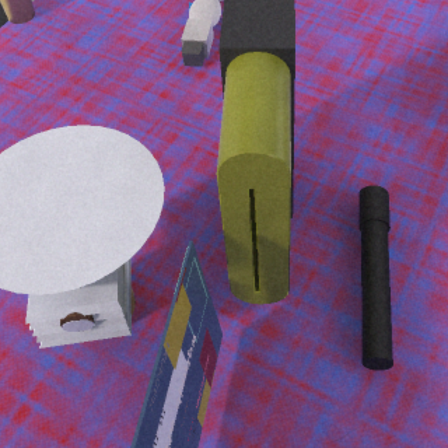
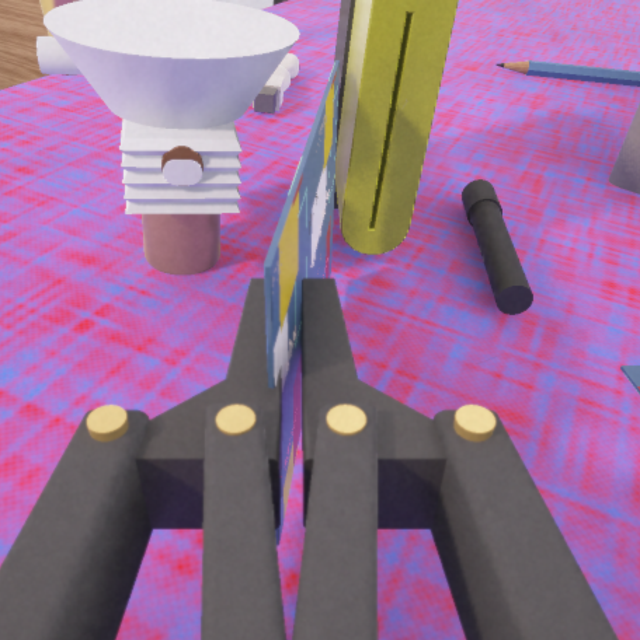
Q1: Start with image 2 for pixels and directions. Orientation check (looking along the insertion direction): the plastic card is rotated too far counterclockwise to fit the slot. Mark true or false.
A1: True
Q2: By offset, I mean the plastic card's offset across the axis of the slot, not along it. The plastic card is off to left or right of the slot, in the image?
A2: Left
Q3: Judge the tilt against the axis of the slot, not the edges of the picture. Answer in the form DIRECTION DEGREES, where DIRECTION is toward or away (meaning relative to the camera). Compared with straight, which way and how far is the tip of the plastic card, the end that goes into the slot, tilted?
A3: away 2
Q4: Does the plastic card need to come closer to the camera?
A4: Yes.
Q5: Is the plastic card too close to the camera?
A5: No.
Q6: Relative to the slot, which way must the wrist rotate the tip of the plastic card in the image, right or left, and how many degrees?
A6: Left, 8 degrees
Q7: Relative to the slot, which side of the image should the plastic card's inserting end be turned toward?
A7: Left
